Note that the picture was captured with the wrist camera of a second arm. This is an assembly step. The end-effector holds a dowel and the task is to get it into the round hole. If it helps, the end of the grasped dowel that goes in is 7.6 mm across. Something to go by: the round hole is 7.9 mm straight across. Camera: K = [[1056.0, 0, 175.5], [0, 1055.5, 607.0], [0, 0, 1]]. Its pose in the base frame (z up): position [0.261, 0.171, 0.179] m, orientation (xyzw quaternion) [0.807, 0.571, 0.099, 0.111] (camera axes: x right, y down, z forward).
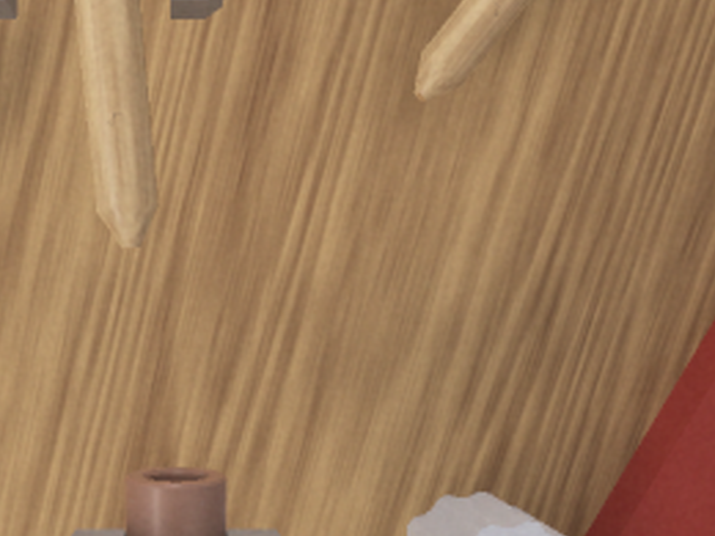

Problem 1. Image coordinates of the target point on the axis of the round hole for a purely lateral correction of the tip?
(176, 247)

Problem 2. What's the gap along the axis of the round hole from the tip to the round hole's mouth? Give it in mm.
27.8 mm

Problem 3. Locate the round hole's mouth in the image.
(176, 475)

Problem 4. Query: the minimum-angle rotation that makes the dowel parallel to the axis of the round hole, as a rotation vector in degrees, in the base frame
[2, 5, -5]

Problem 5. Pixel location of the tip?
(131, 248)

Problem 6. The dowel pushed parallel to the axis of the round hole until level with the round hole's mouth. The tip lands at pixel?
(134, 472)

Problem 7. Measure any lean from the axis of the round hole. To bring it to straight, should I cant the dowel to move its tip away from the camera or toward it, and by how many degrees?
Tip away from the camera, 5°

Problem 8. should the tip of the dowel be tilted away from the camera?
yes

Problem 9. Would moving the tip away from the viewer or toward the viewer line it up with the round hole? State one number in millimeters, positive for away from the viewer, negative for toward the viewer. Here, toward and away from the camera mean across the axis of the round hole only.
-2.2

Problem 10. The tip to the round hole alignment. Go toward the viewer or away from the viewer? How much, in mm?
2.2 mm toward

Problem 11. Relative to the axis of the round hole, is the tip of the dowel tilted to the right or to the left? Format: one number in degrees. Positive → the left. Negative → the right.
-5

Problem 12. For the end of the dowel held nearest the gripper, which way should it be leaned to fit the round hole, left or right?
right

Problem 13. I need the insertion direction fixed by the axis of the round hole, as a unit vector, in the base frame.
[0.94, -0.33, -0.01]

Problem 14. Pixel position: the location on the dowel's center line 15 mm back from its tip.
(118, 117)

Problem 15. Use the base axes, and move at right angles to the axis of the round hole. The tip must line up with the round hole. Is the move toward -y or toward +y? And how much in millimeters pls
5.1 mm +y

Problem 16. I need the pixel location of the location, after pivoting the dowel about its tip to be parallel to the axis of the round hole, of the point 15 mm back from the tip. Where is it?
(130, 114)

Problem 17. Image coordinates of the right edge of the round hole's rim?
(206, 475)

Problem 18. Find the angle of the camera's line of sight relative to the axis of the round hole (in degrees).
79

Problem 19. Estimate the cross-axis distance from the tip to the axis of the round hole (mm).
5.8

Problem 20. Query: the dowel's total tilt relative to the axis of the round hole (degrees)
7
